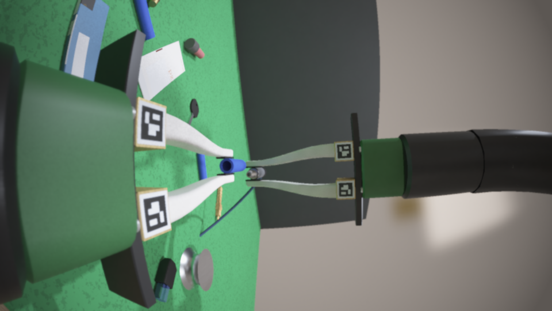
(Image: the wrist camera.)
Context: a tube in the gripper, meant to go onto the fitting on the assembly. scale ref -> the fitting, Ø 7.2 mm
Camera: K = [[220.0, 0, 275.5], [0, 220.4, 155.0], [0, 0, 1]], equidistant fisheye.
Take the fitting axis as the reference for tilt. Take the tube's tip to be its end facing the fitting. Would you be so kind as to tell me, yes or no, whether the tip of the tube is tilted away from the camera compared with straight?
Yes
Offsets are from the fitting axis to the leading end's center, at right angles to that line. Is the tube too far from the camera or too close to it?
Too far from the camera, by 6 mm.
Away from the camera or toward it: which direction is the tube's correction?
Toward the camera.
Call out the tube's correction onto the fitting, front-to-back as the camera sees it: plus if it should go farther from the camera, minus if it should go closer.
-6 mm
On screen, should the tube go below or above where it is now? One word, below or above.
below
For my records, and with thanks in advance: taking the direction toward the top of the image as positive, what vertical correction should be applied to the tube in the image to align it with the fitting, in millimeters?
-9 mm
